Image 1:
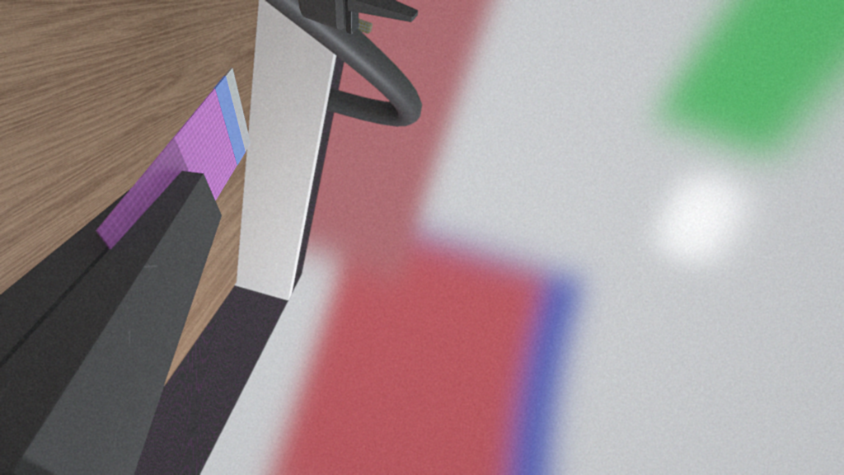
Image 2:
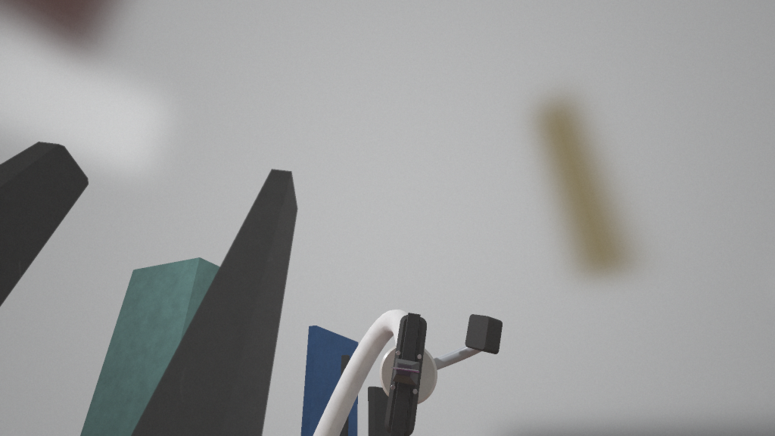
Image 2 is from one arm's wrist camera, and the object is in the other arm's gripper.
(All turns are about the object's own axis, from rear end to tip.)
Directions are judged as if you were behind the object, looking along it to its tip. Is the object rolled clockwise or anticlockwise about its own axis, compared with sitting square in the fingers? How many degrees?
clockwise, 2.7 degrees
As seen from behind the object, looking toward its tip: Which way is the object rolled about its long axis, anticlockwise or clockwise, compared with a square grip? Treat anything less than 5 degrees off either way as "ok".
ok
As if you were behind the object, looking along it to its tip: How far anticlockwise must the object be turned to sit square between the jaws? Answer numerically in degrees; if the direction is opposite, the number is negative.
2.7
